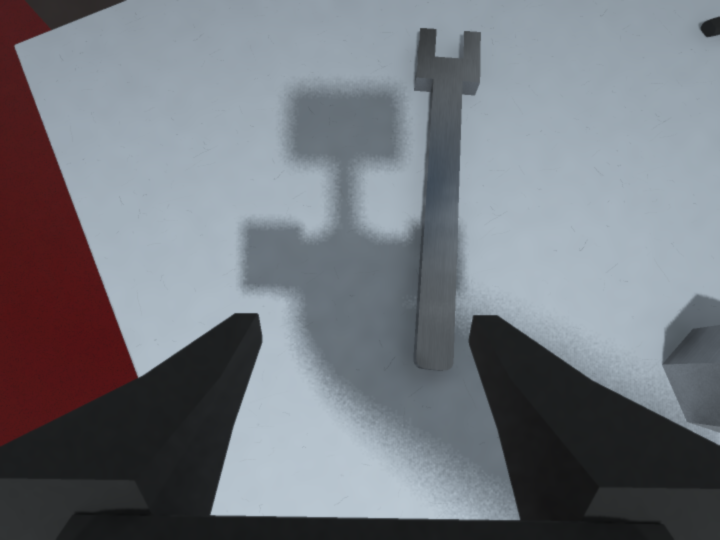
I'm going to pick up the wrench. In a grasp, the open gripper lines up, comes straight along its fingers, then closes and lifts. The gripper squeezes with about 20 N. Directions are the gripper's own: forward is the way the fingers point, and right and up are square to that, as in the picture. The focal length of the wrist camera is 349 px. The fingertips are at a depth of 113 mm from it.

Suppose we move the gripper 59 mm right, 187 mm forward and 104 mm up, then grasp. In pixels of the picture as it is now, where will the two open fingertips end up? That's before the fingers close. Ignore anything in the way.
[404, 22] and [509, 22]

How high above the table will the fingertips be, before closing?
68 mm

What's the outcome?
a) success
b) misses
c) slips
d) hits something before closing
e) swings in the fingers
b
